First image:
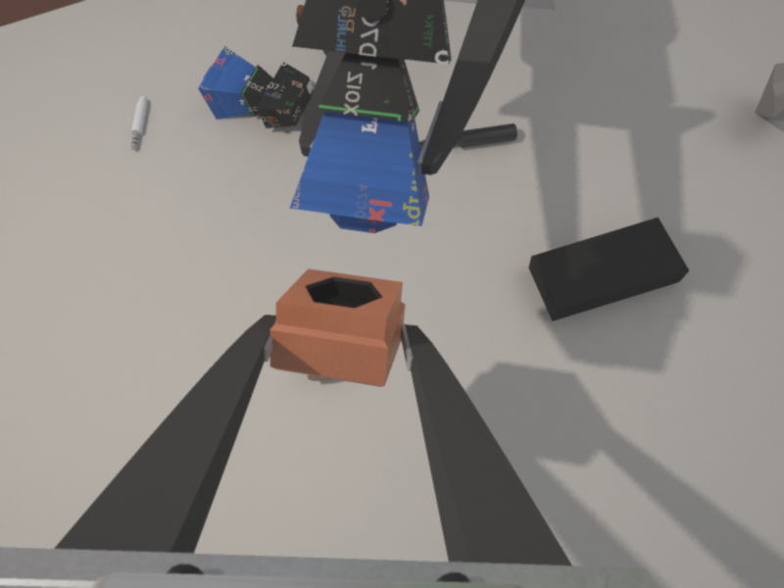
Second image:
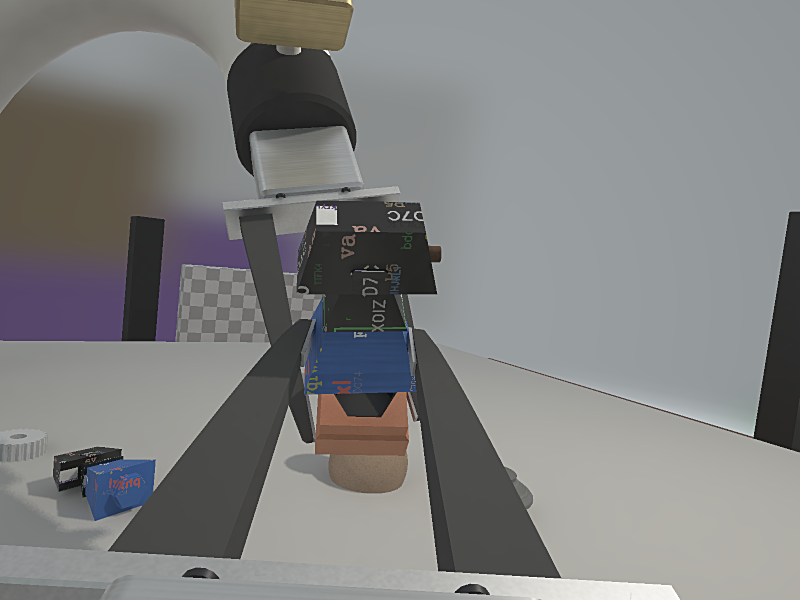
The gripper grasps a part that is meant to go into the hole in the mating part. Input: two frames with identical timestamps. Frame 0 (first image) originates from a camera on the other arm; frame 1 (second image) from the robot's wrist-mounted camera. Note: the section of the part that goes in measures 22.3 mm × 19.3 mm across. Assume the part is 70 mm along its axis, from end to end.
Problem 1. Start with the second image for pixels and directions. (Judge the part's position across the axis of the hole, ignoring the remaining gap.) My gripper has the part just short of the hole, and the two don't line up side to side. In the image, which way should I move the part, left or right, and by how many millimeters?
Right, 3.4 mm
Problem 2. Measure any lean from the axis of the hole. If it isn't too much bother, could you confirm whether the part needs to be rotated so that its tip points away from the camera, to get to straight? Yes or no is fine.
Yes
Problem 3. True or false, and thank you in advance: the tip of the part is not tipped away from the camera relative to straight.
True
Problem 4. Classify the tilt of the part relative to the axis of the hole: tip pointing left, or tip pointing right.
Right
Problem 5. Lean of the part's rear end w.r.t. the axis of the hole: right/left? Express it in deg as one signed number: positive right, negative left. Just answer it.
-2.0
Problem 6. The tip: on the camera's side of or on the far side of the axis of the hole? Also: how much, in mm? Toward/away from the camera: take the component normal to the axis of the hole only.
5.1 mm to the camera's side
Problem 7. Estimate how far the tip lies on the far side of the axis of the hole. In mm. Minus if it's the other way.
-5.1
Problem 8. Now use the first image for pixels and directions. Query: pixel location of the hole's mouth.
(343, 291)
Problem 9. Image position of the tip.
(362, 221)
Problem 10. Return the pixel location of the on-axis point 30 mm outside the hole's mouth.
(347, 201)
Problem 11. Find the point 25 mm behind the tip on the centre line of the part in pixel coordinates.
(368, 141)
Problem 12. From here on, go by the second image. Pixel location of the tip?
(358, 369)
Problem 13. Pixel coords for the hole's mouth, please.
(364, 391)
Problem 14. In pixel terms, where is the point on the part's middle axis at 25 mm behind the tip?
(362, 324)
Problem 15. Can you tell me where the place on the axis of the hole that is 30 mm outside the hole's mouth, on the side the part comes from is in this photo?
(371, 348)
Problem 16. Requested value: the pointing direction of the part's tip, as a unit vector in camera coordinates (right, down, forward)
[-0.10, 0.70, 0.71]
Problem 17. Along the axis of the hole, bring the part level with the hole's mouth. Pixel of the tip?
(354, 401)
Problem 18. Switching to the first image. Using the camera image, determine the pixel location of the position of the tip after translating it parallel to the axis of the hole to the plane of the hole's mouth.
(358, 288)
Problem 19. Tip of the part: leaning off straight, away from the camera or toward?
Away
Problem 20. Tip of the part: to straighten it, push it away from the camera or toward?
Toward
